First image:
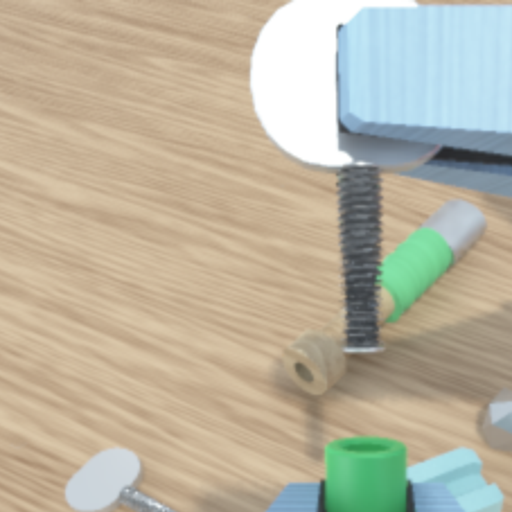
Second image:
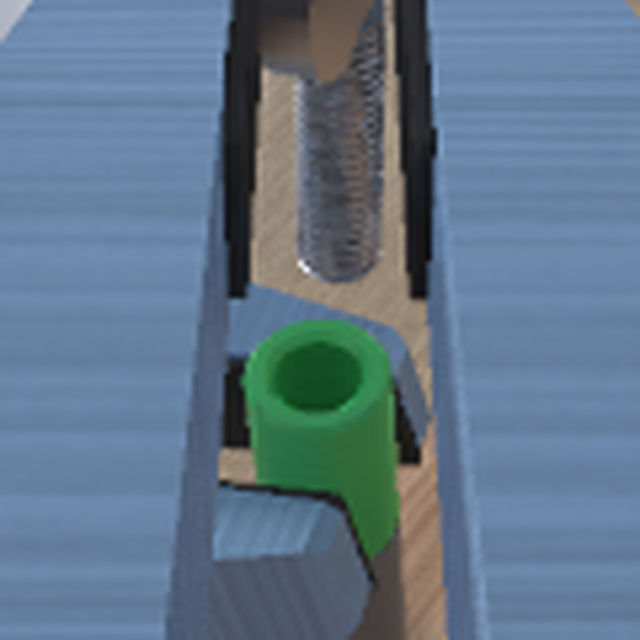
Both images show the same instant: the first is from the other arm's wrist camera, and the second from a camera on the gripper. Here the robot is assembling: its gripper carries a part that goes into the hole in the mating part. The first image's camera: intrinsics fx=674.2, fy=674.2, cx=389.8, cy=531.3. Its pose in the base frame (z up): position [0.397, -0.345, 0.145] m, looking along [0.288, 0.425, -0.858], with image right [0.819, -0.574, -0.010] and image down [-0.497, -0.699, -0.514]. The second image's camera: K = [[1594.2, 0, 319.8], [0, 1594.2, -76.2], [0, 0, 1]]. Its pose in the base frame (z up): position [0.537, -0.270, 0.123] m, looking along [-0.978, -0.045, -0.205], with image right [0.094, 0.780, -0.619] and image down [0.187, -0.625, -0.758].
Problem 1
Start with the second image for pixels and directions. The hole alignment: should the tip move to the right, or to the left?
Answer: Left
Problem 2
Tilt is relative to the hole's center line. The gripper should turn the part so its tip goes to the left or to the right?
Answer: So the tip goes to the right.
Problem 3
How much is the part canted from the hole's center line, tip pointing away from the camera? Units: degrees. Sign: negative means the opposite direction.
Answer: 0.5
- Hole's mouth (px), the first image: x=366, y=444
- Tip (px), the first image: x=362, y=350
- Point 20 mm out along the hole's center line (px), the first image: x=366, y=287
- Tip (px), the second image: x=339, y=256
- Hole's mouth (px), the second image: x=317, y=371
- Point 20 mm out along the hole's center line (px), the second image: x=298, y=170
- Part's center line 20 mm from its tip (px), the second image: x=340, y=29
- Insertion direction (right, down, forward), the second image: [0.06, 0.83, 0.55]
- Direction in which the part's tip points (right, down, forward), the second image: [0.00, 0.83, 0.55]
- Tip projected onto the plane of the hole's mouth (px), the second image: x=348, y=373
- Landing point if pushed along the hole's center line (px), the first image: x=362, y=441
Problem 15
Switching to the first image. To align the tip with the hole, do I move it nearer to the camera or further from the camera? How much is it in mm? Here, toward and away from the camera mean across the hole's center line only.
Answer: Nearer, 2.3 mm
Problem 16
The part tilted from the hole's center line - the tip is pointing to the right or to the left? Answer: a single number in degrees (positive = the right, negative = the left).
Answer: 1.0
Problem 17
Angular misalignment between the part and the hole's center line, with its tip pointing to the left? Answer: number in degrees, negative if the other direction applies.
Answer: -1.0
